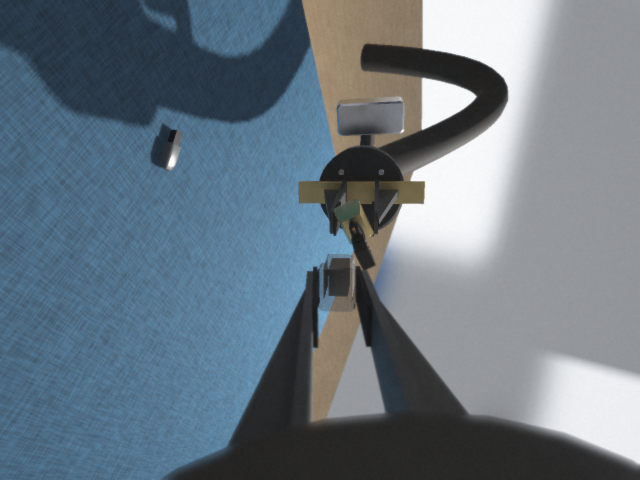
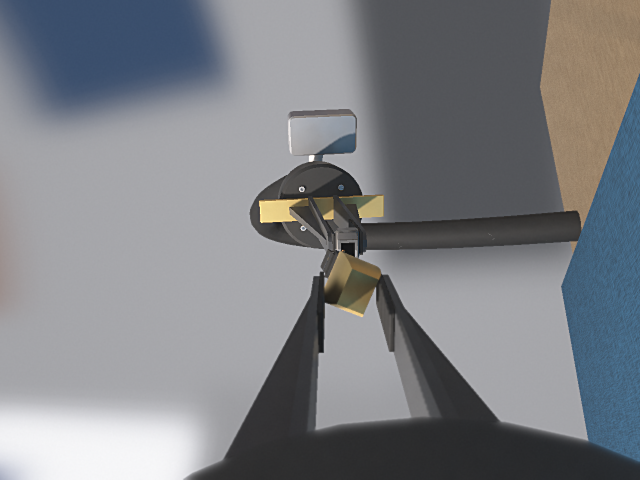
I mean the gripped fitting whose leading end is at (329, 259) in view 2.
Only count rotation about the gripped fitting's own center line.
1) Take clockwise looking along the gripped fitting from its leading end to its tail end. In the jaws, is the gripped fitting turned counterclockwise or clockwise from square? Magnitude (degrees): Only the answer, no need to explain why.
25 deg counterclockwise
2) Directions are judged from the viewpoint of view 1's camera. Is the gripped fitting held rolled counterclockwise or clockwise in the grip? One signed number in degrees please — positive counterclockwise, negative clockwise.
+25
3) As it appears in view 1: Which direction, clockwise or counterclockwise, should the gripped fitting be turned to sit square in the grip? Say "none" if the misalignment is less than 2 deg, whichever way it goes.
Clockwise
